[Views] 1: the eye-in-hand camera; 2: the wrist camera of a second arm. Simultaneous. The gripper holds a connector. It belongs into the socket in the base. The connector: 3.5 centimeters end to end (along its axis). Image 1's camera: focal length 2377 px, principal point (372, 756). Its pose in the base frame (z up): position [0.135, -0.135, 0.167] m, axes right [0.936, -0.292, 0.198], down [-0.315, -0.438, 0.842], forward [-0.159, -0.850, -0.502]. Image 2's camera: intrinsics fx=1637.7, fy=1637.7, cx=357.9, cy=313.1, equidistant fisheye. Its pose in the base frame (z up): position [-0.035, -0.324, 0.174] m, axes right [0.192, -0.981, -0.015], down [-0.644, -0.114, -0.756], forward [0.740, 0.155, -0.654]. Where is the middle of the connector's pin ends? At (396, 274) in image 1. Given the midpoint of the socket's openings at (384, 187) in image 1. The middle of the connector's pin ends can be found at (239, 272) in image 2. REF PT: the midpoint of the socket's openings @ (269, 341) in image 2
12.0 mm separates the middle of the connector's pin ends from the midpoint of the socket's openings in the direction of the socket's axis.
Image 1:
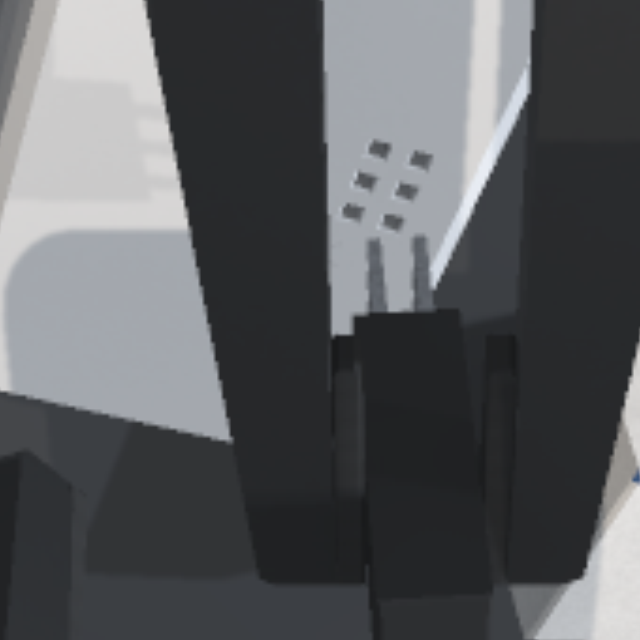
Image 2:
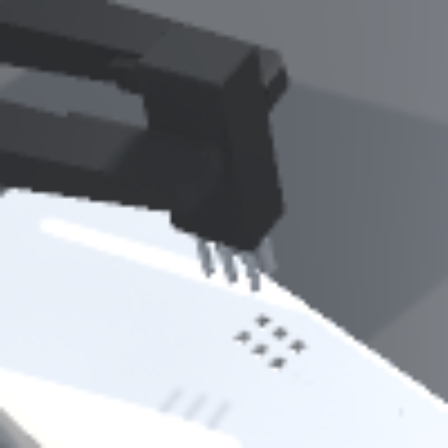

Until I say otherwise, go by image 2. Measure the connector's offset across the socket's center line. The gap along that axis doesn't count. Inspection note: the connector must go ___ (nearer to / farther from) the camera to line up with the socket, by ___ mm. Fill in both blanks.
Nearer to, 2.1 mm

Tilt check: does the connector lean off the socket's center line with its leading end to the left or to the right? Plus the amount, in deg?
left, 5 deg

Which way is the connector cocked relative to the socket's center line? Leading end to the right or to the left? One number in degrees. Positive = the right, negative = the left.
-5

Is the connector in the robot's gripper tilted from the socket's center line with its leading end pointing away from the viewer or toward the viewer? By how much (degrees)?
toward, 1 deg

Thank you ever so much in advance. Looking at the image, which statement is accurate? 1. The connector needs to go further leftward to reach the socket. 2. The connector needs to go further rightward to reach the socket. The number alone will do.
2

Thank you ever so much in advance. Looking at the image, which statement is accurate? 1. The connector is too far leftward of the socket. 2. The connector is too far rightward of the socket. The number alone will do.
1

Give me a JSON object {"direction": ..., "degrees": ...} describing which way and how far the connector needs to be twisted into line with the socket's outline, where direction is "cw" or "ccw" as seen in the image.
{"direction": "cw", "degrees": 19}

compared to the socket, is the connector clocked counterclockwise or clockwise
counterclockwise
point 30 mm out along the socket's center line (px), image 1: (383, 465)
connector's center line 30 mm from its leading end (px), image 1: (427, 586)
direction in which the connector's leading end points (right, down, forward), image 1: [-0.07, -0.85, 0.53]
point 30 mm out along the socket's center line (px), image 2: (216, 182)
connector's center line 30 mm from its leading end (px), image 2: (202, 89)
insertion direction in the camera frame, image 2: [0.17, 0.64, 0.75]
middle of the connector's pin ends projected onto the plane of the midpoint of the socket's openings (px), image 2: (259, 332)
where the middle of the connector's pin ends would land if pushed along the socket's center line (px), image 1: (396, 168)

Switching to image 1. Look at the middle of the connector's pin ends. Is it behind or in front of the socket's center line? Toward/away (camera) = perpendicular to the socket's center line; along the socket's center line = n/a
in front

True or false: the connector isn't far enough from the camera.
True

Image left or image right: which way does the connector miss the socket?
Image right
